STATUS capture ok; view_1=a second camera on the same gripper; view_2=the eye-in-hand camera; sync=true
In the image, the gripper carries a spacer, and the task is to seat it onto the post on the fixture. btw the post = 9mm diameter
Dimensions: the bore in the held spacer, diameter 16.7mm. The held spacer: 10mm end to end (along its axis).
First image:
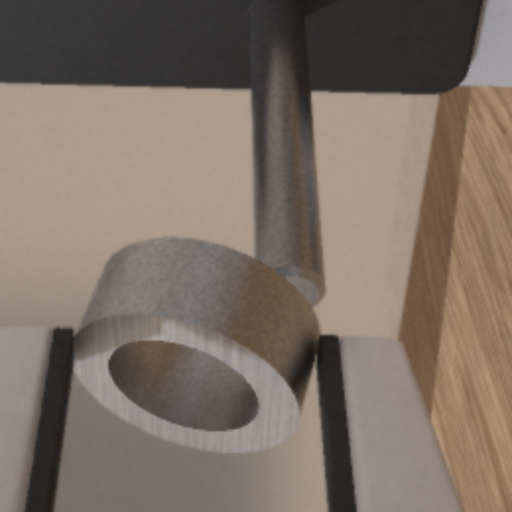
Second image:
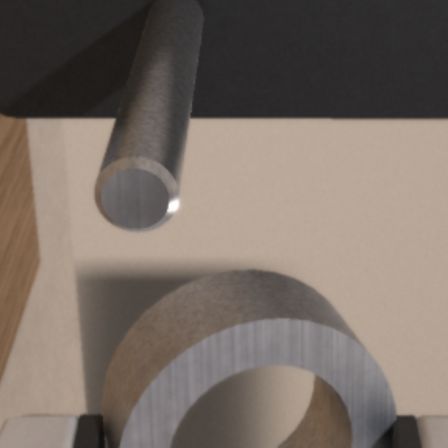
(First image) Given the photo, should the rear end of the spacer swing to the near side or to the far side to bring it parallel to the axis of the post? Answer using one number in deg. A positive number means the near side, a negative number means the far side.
6

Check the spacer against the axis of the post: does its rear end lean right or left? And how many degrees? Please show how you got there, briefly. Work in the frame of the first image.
Leading end at [209, 309]
10 mm back along its center line: [183, 385]
If it were straight, that would be at [208, 382]
The difference has a component of 25.8 px left
At about 9.47 px/mm, that's 25.8 / 9.47 = 2.7 mm
Its rear end leans asin(2.7 / 10) = 16° that way, so its leading end points right
Final answer: 16° left

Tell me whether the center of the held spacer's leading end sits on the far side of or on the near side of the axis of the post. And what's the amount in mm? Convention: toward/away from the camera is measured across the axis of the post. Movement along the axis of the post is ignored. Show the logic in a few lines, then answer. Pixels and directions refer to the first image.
The first image: leading end at [209, 309], post at [290, 295]
The second image: leading end at [232, 390], post at [135, 199]
Let g be the gap along the axis, d the offset away from the first image's camera, and s the offset to the right in the first image
s ≈ -9.5 mm
In the first image it looks 1.2 mm out along the axis: 0.75 g + 0.66 d + 0.03 s = 1.2
In the second image it looks 15.9 mm out along the axis: 0.48 g - 0.84 d + 0.25 s = 15.9
Solving: g = 14.1 mm, d = -13.7 mm
Final answer: 13.7 mm to the near side
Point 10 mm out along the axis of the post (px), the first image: [293, 358]
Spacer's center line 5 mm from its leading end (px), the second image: [246, 419]
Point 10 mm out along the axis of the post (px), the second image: [124, 248]
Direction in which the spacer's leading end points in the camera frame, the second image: [-0.26, -0.23, 0.94]
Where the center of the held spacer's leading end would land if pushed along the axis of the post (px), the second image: [234, 306]
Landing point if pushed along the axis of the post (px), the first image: [211, 219]

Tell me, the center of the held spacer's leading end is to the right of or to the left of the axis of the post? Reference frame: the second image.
Right

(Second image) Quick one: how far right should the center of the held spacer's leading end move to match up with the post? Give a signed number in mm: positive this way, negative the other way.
-11.8
